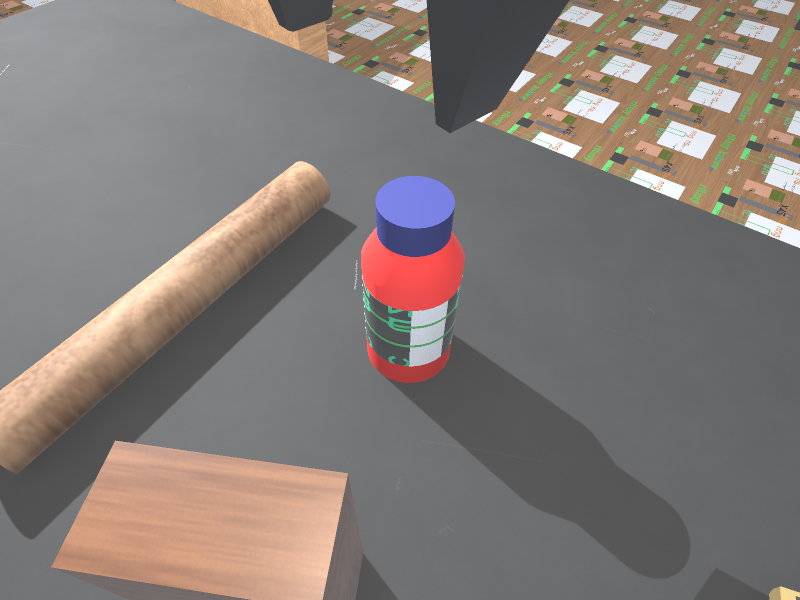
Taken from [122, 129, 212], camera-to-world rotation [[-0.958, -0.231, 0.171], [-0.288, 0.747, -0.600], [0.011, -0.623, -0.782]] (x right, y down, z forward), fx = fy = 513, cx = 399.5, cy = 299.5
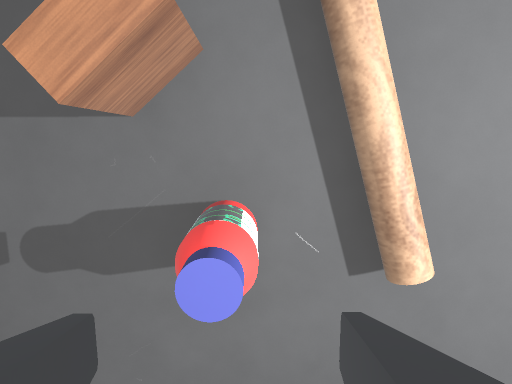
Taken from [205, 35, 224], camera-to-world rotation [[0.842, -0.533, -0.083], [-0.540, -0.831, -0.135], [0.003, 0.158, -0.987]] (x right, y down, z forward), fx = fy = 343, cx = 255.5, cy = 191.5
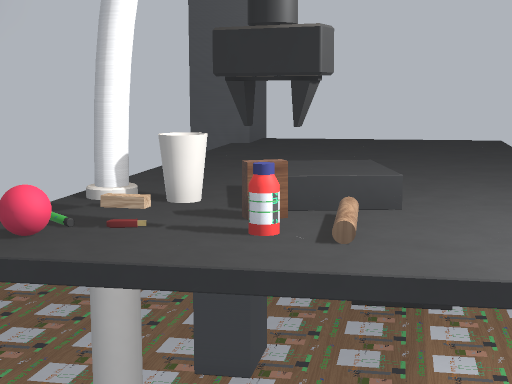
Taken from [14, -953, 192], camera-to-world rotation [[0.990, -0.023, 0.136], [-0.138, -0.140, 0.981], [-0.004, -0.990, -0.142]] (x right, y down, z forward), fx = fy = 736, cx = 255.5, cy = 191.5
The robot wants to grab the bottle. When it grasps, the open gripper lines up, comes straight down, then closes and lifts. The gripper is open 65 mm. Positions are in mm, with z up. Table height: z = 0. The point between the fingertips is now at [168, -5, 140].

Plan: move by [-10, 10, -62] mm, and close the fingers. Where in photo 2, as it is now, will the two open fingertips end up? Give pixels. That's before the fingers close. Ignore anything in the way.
[127, 252] and [274, 251]

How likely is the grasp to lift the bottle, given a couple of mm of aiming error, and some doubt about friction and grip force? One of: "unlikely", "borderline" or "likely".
likely

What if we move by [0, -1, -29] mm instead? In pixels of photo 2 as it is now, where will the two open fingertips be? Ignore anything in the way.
[135, 292] and [320, 291]

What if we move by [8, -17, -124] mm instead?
[212, 239] and [315, 239]

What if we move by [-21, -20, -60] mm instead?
[145, 320] and [289, 319]

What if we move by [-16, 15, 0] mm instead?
[12, 327] and [258, 326]

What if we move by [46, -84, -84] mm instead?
[333, 326] and [456, 326]

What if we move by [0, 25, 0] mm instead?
[36, 263] and [289, 262]
